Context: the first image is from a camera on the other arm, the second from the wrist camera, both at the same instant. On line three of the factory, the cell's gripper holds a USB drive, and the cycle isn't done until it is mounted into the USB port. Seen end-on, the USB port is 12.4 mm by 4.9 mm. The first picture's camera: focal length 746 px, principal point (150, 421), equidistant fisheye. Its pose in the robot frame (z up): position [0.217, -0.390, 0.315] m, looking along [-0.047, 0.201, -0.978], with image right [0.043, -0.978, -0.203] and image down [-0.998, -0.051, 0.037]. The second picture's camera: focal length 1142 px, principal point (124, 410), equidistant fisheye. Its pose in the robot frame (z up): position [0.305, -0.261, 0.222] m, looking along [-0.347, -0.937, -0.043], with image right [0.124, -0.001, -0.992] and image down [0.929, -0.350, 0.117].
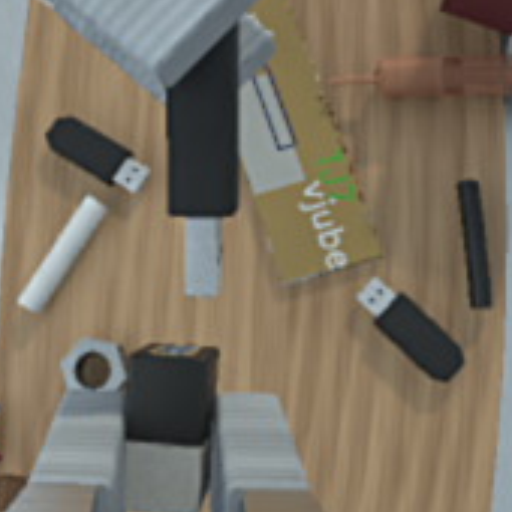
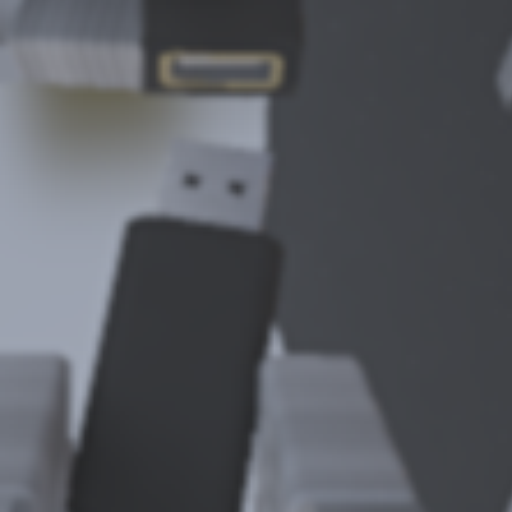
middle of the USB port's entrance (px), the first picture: (177, 349)
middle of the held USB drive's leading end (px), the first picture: (205, 290)
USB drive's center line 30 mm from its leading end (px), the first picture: (204, 95)
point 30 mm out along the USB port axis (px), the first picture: (186, 158)
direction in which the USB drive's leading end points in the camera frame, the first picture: [0.01, 0.94, 0.35]
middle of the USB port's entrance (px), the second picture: (221, 70)
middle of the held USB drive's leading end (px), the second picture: (220, 154)
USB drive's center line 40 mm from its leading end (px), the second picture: (160, 473)
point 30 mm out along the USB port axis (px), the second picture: (224, 298)
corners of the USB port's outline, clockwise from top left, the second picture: (169, 57), (274, 59), (271, 83), (169, 81)
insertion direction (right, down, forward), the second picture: [0.02, -0.95, 0.32]
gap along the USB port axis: 10 mm
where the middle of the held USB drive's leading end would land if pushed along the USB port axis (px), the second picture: (219, 88)
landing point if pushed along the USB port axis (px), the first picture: (201, 351)
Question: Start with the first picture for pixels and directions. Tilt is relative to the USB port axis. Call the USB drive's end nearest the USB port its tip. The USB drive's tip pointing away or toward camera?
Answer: away
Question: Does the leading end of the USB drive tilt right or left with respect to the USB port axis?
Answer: right
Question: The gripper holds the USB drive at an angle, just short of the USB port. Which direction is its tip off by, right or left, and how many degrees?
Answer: Right, 3.0 degrees
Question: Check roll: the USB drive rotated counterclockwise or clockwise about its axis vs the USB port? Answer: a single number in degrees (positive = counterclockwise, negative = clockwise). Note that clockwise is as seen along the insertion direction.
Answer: 0.0
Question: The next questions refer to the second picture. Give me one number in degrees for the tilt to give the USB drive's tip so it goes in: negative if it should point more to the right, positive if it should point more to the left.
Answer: +9.5°
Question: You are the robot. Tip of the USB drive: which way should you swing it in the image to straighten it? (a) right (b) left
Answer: b
